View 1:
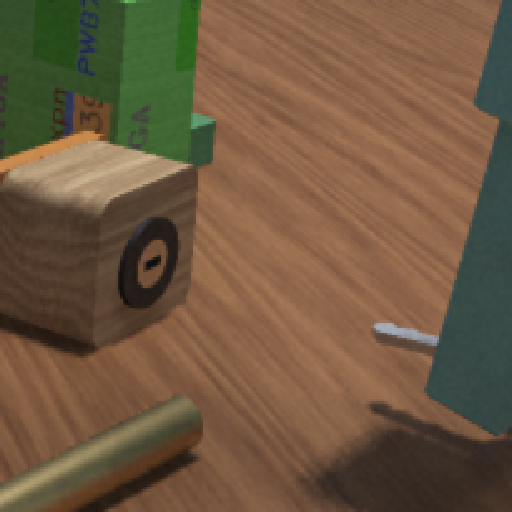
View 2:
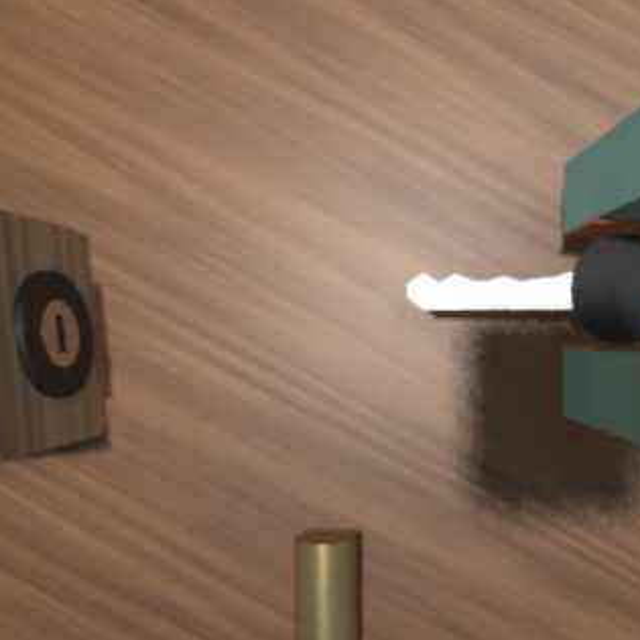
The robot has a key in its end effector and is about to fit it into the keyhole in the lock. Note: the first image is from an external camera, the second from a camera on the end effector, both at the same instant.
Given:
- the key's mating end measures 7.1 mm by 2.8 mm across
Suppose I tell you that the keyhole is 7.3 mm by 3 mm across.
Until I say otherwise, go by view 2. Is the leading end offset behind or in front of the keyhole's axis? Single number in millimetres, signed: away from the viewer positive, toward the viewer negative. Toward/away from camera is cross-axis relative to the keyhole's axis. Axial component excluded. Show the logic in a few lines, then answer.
View 2: leading end at (409, 290), keyhole at (61, 333)
View 1: leading end at (375, 330), keyhole at (152, 263)
Let g be the gap along the axis, d the offset away from view 2's camera, and s the offset downward in view 2
s ≈ -0.8 mm
In view 2 it looks 59.7 mm out along the axis: 0.88 g + 0.47 d = 59.7
In view 1 it looks -0.4 mm across the axis (down is positive): 0.87 d + 0.5 s = -0.4
Solving: g = 67.8 mm, d = 0.0 mm
Answer: 0.0
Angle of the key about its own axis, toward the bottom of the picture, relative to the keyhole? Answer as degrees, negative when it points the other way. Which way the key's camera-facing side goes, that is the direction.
0
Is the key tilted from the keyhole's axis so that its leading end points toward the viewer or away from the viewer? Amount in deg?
6° away
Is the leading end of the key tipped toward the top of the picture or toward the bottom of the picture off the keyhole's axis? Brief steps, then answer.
Leading end at (409, 290)
30 mm back along its center line: (566, 289)
If it were straight, that would be at (563, 273)
The difference has a component of 16.3 px toward the bottom of the picture
At about 5.25 px/mm, that's 16.3 / 5.25 = 3.1 mm
Its rear end leans asin(3.1 / 30) = 6° that way, so its leading end points toward the top of the picture
Answer: up
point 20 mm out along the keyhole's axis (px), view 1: (214, 282)
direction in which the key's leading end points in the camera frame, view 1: [-0.85, -0.08, 0.52]
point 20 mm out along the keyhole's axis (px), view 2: (164, 322)
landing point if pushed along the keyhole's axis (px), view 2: (60, 329)
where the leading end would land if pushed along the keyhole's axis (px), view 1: (153, 262)
